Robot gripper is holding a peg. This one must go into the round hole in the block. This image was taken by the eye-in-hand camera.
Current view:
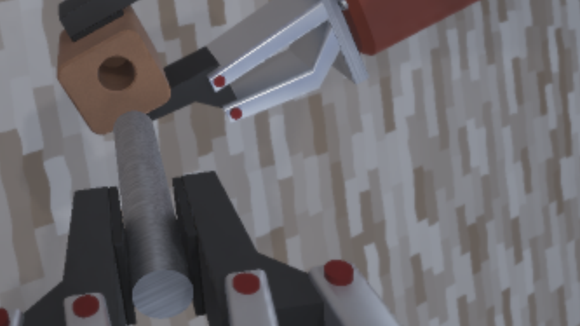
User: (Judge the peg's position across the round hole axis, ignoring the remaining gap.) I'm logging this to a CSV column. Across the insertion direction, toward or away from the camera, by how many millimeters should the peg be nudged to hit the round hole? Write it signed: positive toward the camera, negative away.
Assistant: 8.0
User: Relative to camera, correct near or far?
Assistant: Near
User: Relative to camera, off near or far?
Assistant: Far
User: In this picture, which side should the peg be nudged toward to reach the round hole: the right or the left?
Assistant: It should be nudged toward the left.
